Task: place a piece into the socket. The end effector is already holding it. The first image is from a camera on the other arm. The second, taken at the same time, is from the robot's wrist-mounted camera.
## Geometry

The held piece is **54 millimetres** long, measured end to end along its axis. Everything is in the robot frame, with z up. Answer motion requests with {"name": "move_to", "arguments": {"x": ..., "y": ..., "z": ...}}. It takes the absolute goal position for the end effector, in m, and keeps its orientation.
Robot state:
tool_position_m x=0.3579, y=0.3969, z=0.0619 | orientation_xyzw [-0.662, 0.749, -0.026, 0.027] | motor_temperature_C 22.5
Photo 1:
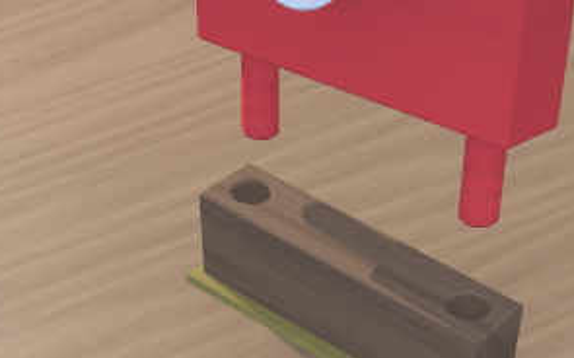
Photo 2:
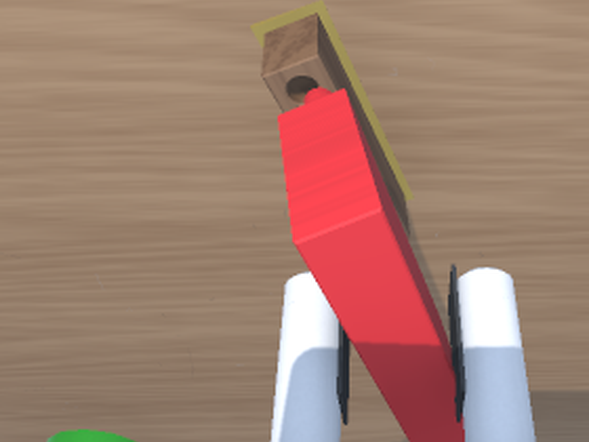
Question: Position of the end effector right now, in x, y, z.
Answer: x=0.3579, y=0.3969, z=0.0619
